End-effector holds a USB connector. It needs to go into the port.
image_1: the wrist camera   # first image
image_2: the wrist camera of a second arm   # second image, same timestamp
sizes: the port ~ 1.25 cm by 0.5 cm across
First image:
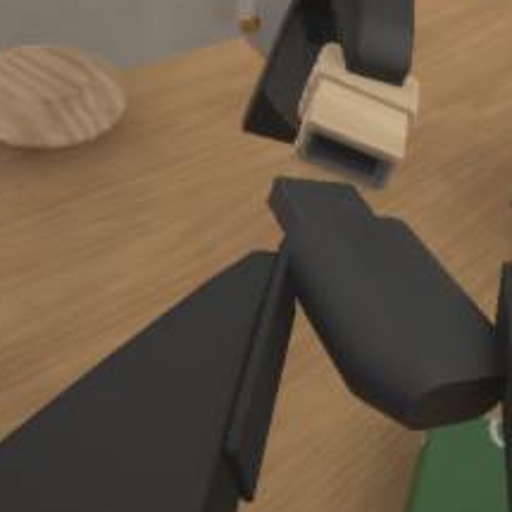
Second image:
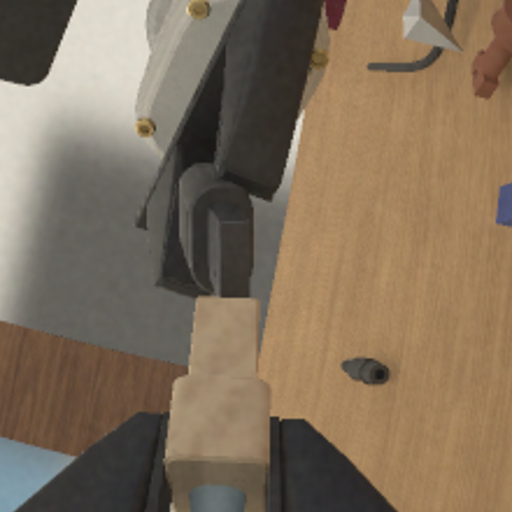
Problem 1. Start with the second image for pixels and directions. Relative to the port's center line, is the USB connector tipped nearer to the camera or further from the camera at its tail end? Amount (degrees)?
28.8 degrees further
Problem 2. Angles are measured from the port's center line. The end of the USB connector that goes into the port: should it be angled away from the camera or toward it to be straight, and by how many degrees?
Away from the camera, 28.8°
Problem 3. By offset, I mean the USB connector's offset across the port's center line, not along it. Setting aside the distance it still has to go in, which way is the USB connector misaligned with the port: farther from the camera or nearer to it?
Nearer
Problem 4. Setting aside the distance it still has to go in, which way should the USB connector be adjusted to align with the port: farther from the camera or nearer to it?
Farther
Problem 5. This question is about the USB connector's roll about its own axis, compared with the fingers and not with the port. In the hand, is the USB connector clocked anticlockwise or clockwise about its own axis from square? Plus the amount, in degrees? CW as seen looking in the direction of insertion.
22.4 degrees clockwise
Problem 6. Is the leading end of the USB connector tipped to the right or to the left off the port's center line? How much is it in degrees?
10.3 degrees right
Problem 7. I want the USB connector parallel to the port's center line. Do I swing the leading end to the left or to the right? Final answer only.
Left
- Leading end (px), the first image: (310, 192)
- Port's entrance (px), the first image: (346, 159)
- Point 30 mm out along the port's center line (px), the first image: (315, 304)
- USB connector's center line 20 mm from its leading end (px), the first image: (373, 286)
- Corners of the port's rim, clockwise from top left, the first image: (313, 130), (391, 163), (378, 187), (301, 155)
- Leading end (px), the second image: (234, 262)
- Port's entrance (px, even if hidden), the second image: (227, 335)
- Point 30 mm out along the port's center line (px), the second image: (237, 194)
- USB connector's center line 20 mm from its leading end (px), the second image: (215, 228)
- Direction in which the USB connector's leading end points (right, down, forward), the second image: [0.19, 0.08, -0.98]
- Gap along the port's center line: 10.1 mm
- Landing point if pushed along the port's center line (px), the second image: (231, 317)
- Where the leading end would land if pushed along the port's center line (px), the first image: (321, 152)
